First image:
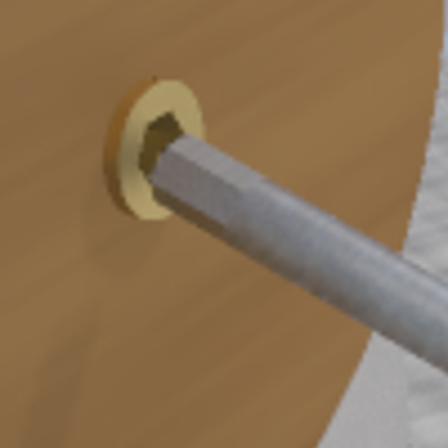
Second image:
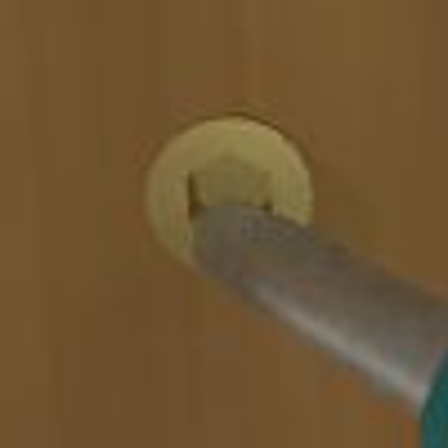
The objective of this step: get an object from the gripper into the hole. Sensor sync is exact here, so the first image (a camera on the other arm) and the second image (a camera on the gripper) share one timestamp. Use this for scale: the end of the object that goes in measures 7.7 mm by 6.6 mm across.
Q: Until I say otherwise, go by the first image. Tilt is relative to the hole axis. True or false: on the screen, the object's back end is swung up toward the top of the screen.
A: False

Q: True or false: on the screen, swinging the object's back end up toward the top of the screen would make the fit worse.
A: False

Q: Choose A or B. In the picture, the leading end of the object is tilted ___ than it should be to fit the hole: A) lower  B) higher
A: B

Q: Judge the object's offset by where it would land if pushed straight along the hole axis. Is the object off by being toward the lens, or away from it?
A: Toward the lens, 2.7 mm.

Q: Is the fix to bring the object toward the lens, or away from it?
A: Away from the lens, 2.7 mm.

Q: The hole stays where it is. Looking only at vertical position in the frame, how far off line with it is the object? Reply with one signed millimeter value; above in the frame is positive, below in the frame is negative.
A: -1.3 mm

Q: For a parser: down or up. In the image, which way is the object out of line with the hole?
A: down

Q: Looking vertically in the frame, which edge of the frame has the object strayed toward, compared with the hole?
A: The bottom edge

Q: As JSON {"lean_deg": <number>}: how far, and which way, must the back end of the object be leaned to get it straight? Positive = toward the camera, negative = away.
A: {"lean_deg": 10.5}
